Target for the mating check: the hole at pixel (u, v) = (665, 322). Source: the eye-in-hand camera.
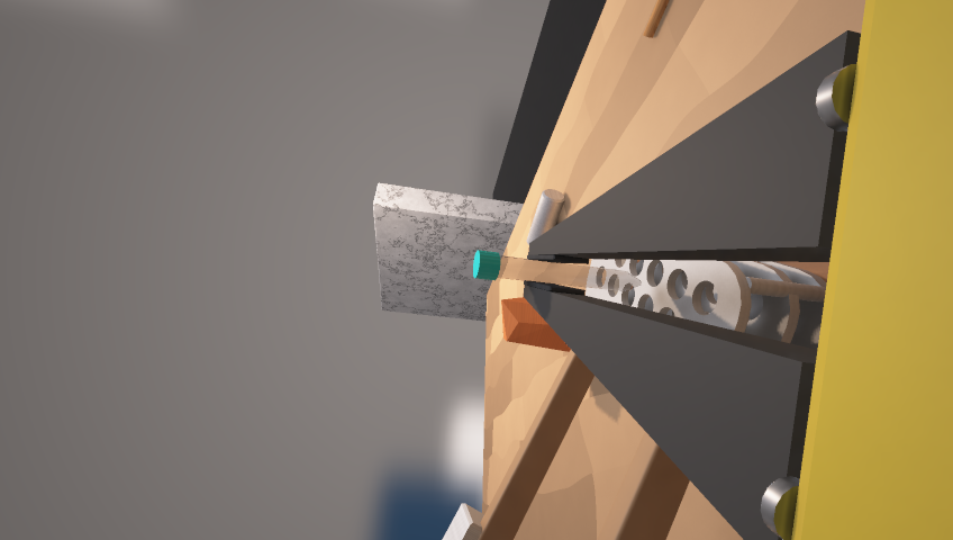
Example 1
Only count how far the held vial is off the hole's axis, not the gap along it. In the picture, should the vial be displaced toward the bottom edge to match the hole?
Yes
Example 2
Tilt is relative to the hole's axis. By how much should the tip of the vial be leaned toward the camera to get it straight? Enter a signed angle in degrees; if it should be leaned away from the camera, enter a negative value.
5°
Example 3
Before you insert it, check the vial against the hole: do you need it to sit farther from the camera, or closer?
Closer
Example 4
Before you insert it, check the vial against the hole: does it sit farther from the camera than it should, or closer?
Farther
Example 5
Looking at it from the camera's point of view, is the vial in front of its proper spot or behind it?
behind
